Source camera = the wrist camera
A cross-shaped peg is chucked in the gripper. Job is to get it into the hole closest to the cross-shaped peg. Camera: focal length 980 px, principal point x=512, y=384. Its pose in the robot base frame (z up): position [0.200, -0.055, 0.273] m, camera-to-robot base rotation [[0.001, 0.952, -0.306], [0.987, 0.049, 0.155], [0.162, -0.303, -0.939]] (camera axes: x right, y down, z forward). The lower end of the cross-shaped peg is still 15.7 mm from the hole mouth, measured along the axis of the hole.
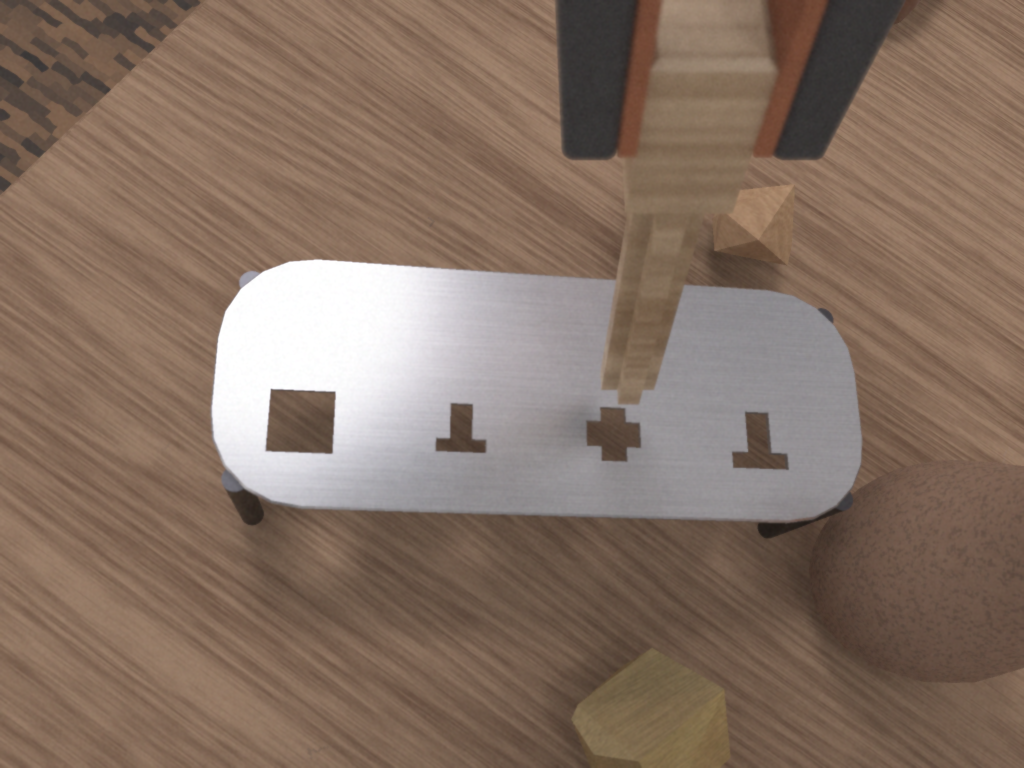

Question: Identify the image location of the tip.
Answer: x=626, y=382
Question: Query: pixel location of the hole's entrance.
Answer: x=613, y=434
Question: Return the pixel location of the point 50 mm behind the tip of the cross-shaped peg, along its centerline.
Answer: x=663, y=221
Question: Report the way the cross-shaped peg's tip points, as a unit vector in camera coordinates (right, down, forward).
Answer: [0.00, 0.46, 0.89]
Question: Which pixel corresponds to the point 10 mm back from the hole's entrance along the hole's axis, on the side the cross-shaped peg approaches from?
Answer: x=627, y=420
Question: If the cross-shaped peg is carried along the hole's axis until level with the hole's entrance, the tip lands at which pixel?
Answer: x=605, y=405
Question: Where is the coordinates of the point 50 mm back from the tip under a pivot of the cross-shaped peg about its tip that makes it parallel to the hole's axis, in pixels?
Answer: x=724, y=273
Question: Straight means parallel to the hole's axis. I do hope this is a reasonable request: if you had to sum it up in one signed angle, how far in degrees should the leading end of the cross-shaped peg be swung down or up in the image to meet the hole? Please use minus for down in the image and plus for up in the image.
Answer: +9°
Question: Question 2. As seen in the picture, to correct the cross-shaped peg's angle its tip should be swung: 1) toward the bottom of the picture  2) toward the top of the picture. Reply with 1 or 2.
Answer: 2
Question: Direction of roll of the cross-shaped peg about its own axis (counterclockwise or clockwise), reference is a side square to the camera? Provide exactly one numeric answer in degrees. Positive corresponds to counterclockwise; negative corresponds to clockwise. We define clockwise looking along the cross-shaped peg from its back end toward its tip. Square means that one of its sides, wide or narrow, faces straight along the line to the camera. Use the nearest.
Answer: 14
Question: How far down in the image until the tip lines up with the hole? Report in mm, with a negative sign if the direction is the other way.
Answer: 5.9
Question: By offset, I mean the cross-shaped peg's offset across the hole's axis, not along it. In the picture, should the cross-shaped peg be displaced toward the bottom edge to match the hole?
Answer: Yes
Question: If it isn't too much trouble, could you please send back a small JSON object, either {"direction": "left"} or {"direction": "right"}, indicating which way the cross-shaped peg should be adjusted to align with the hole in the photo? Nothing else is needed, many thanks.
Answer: {"direction": "right"}
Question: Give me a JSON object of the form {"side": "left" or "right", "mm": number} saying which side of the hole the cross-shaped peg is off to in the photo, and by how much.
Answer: {"side": "left", "mm": 1.5}
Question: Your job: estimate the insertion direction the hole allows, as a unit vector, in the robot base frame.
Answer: [0.00, 0.00, -1.00]
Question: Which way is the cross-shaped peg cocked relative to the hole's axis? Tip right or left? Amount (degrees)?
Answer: right, 9°
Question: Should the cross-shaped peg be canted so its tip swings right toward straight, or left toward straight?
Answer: Left
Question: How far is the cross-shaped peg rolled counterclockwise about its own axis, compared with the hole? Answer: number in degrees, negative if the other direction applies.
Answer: -1
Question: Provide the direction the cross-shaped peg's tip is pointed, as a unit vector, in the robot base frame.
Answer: [0.16, 0.16, -0.97]
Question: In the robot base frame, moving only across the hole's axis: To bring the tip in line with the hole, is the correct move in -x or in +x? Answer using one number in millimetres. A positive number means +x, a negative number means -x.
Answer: 5.9
